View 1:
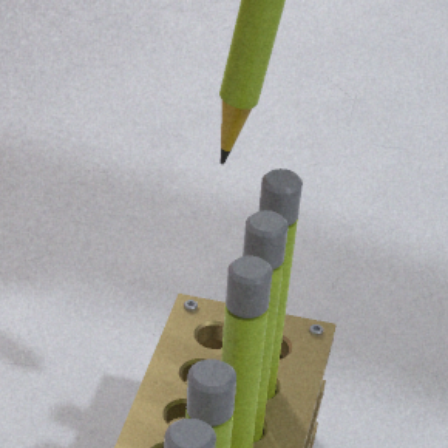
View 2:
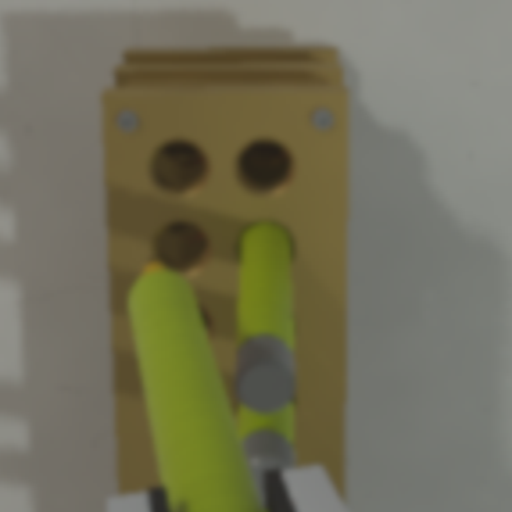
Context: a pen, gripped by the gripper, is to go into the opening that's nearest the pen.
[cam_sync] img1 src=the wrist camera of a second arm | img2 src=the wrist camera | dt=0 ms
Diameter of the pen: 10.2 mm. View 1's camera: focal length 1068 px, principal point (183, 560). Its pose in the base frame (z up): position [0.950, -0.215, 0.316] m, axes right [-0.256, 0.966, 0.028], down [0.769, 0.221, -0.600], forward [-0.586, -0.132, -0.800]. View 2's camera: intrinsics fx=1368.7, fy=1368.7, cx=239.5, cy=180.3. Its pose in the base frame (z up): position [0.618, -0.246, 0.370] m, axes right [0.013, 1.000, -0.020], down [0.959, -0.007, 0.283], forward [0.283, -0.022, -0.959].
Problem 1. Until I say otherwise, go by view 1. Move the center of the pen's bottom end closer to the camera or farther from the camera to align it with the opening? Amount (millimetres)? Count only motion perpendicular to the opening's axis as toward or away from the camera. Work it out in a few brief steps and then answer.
View 1: leading end at (222, 163), opening at (214, 334)
View 2: leading end at (151, 261), opening at (179, 168)
Let g be the gap along the axis, d the offset away from view 1's camera, and s the offset to the right in view 1
s ≈ -1.0 mm
In view 1 it looks 45.1 mm out along the axis: 0.75 g + 0.66 d = 45.1
In view 2 it looks 16.5 mm out along the axis: 0.28 g - 0.87 d - 0.41 s = 16.5
Solving: g = 59.5 mm, d = 0.7 mm
So: Closer, 0.7 mm
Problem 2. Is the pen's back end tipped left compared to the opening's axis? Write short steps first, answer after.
Leading end at (222, 163)
30 mm back along its center line: (248, 58)
If it were straight, that would be at (229, 54)
The difference has a component of 19.7 px right
At about 4.06 px/mm, that's 19.7 / 4.06 = 4.9 mm
Its back end leans asin(4.9 / 30) = 9° that way, so its leading end points left
So: No
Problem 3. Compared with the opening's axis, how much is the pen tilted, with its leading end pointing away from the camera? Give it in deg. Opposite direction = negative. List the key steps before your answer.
If it were straight, the pen would be seen about 57° from end-on
It's seen about 57° from end-on
Its back end leans 57 - 57 = 0°
So: 0
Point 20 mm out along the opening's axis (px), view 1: (218, 283)
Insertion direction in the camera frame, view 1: [-0.03, 0.60, 0.80]
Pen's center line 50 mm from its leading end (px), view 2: (181, 379)
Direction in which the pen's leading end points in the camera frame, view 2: [-0.14, -0.26, 0.95]
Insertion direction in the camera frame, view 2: [0.02, -0.28, 0.96]
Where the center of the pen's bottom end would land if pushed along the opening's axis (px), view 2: (174, 166)
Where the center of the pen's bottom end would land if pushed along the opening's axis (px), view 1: (211, 333)
